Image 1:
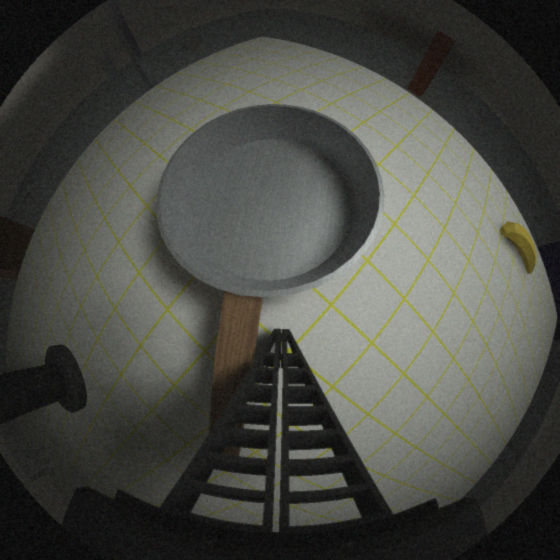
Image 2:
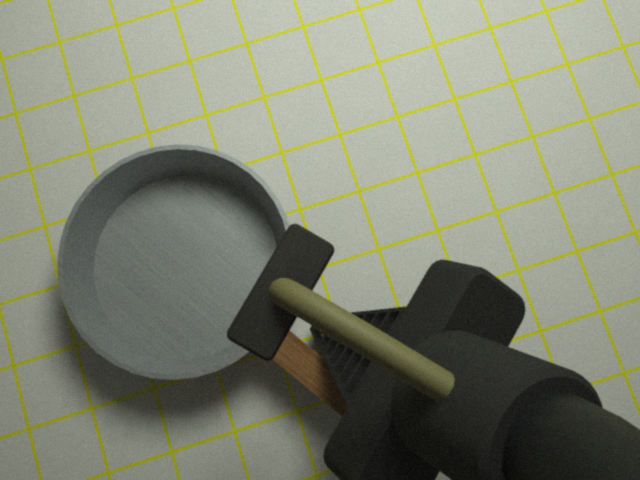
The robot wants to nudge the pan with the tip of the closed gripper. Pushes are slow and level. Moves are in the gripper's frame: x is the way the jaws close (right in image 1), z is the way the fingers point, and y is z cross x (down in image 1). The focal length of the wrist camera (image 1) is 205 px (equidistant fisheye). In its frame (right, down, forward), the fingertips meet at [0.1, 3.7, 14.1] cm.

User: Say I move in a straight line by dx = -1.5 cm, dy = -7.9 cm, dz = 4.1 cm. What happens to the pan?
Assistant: It slides along with almost no turn.

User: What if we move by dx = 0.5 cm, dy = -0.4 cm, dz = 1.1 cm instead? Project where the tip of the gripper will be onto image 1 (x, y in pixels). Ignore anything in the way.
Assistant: [289, 318]
